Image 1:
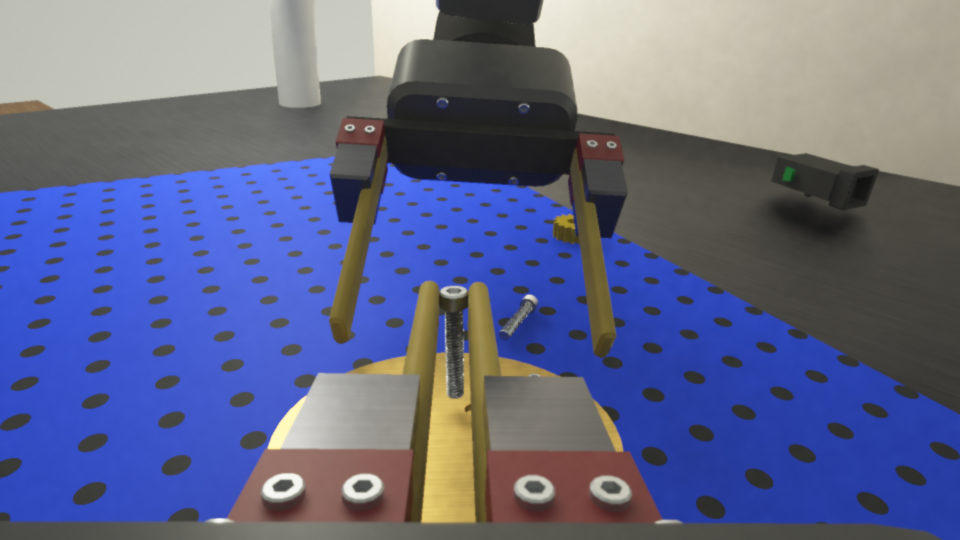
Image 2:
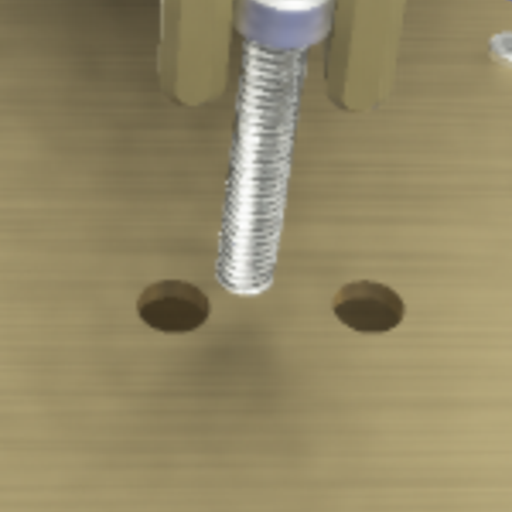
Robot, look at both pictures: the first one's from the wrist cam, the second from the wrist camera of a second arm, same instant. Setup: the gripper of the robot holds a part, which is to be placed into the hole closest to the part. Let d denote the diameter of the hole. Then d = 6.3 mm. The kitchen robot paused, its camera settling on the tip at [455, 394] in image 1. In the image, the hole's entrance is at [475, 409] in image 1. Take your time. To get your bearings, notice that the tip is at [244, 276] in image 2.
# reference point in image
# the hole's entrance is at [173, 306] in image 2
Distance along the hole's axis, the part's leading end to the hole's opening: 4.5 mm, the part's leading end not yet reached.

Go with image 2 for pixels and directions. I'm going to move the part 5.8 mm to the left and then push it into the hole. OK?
Yes. It's already straight, so go ahead.
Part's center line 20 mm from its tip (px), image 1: [454, 330]
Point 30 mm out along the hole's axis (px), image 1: [477, 310]
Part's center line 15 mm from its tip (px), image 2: [263, 140]
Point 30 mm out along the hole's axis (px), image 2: [195, 32]
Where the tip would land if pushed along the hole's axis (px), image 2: [240, 312]
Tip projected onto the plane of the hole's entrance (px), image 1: [455, 408]
